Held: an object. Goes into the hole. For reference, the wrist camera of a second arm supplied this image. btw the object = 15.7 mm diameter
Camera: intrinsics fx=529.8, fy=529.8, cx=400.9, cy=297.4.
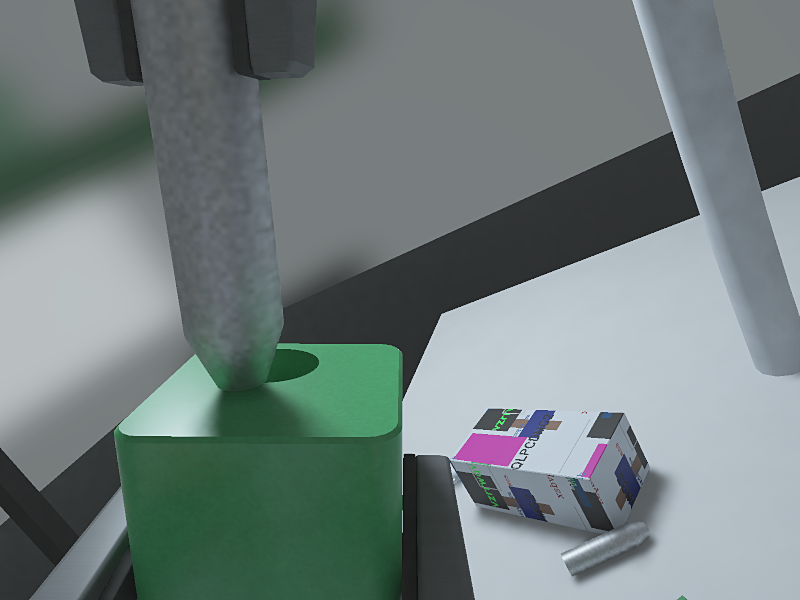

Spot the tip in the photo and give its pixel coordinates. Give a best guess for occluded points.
(242, 380)
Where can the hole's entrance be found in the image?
(273, 364)
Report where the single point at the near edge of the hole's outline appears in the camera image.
(275, 382)
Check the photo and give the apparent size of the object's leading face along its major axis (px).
51 px
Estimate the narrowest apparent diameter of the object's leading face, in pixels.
19 px
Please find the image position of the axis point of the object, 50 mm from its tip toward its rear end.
(199, 59)
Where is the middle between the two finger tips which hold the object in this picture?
(199, 79)
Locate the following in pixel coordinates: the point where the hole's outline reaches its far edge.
(270, 349)
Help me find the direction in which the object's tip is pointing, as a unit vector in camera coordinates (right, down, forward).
[0.04, 0.96, 0.27]
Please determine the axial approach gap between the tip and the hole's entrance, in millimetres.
1.1 mm
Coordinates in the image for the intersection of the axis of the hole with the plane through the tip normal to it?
(272, 358)
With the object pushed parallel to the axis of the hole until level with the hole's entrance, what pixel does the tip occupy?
(242, 386)
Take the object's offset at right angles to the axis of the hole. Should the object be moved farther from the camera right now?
Yes
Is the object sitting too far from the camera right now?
No
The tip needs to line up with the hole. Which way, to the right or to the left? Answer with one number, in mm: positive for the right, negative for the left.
+5.4
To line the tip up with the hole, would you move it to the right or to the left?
Right
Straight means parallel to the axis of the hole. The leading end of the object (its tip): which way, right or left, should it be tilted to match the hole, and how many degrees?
Left, 3°
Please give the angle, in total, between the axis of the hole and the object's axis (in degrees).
3°
